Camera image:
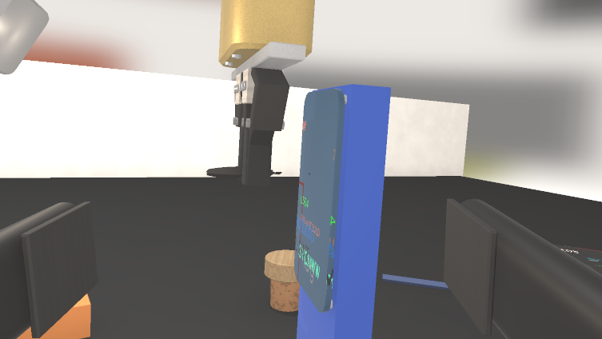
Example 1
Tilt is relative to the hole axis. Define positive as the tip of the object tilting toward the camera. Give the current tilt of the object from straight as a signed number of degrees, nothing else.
-7.1

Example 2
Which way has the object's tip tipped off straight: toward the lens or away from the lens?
Away from the lens, by 7.1°.

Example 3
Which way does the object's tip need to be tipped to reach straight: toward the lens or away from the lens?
Toward the lens, by 7.1°.
